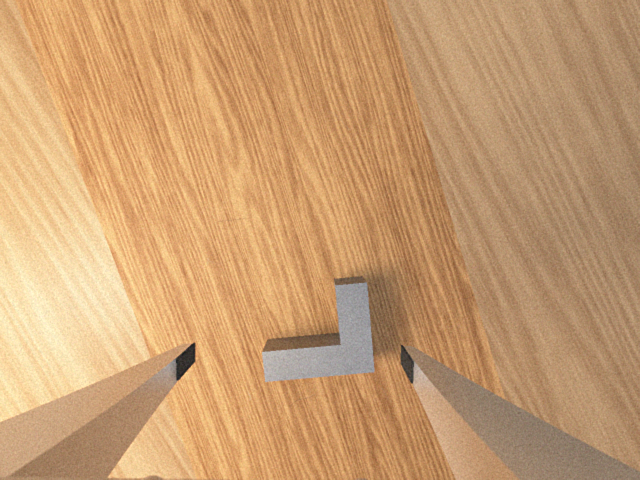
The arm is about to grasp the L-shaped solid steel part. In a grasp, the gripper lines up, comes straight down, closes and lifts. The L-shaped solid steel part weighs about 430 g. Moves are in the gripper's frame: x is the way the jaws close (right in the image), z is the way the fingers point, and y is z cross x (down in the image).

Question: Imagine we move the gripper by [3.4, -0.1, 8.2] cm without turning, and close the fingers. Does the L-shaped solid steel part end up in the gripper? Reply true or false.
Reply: true

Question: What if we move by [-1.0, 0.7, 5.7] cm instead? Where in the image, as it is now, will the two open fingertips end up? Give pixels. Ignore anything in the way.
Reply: [216, 323] and [362, 325]

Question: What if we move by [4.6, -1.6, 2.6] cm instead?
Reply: [300, 302] and [475, 304]
